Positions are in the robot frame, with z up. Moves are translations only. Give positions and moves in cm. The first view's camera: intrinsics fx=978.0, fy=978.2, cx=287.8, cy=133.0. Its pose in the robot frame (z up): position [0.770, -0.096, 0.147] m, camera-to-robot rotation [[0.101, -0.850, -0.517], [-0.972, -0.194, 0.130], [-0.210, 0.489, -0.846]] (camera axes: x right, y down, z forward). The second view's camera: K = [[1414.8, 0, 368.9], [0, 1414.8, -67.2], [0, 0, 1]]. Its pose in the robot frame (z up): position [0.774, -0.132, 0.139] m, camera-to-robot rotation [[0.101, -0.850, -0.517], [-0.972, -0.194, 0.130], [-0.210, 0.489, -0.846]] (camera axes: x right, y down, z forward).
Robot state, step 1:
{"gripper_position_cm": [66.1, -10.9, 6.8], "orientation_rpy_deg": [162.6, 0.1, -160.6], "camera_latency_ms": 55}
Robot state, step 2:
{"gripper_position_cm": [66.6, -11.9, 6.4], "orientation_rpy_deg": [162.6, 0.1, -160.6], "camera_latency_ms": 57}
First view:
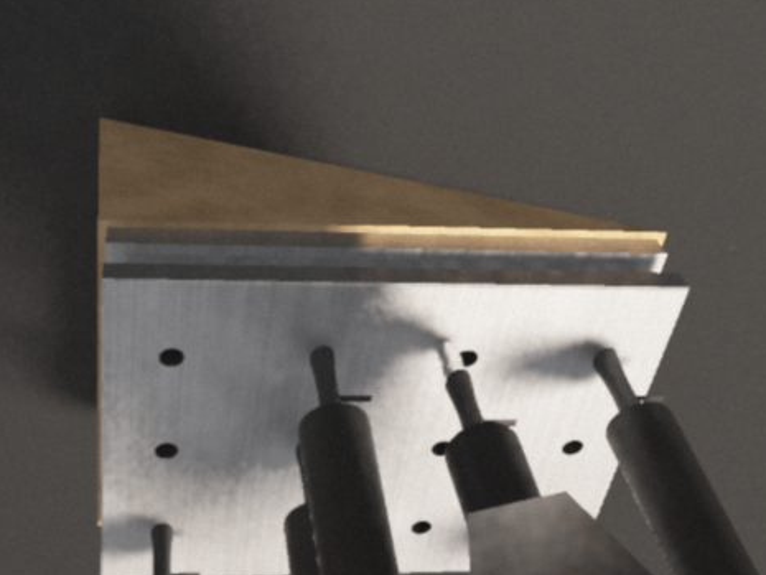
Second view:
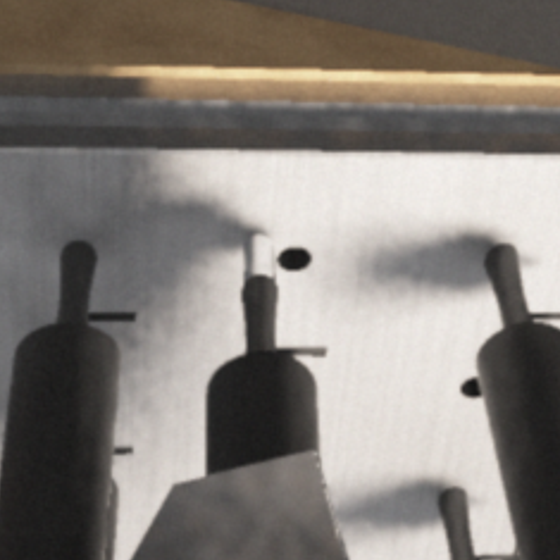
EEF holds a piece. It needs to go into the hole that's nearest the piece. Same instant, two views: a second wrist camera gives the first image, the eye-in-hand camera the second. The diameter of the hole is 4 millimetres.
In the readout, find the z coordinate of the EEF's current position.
6.4

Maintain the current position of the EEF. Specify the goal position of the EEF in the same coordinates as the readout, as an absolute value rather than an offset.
[66.6, -11.9, 6.4]

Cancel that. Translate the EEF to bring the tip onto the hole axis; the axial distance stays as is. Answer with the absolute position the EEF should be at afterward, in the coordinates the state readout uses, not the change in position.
[66.3, -12.3, 6.3]

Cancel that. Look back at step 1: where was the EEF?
[66.1, -10.9, 6.8]
